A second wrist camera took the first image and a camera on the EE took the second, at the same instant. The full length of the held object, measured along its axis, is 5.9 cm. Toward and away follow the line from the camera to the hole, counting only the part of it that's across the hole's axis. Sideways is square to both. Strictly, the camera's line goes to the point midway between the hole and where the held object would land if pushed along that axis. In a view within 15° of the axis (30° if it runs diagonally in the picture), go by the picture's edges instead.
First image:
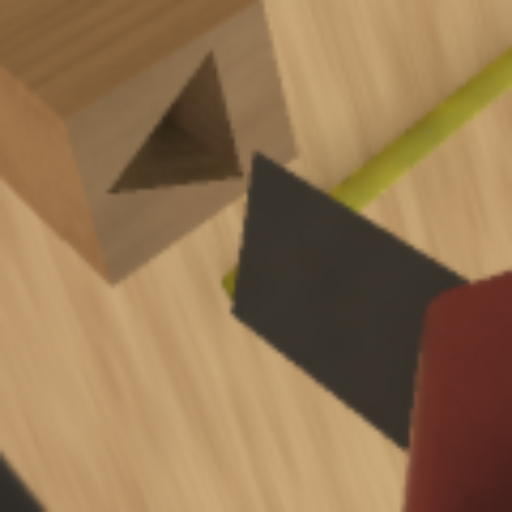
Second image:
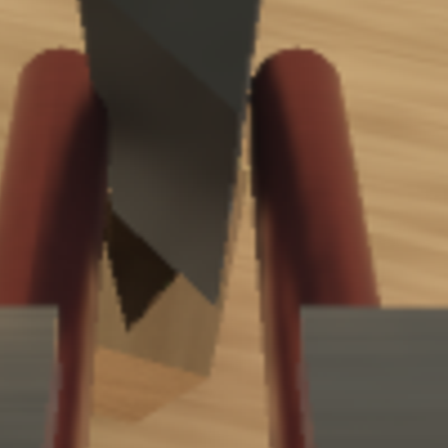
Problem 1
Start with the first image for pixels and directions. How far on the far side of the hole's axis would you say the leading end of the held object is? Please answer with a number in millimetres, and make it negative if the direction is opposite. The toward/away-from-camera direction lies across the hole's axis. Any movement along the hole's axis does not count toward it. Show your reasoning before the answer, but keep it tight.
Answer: The first image: tip at [281, 225], hole at [189, 139]
The second image: tip at [189, 225], hole at [147, 247]
Let g be the gap along the axis, d the offset away from the first image's camera, and s the offset downward in the first image
s ≈ 0.6 mm
In the first image it looks 8.7 mm out along the axis: 0.67 g + 0.74 d = 8.7
In the second image it looks 3.4 mm out along the axis: 0.21 g + 0.81 d - 0.55 s = 3.4
Solving: g = 11.1 mm, d = 1.7 mm
So: 1.7
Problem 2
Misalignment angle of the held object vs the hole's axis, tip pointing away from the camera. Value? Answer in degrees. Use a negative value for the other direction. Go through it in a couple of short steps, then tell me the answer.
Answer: If it were straight, the held object would be seen about 46° from end-on
It's seen about 38° from end-on
Its rear end leans 46 - 38 = 8° nearer to the camera, so its tip points further from the camera
So: 8
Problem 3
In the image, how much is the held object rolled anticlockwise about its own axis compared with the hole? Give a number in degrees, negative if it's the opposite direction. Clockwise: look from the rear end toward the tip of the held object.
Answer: 32
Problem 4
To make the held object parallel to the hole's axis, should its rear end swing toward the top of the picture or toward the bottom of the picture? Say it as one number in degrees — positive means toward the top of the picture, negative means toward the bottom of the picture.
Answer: -3
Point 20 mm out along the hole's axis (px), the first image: [351, 268]
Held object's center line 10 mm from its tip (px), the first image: [361, 278]
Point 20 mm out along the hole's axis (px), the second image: [185, 200]
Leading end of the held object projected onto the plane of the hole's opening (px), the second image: [167, 250]
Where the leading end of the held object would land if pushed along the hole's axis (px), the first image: [196, 157]
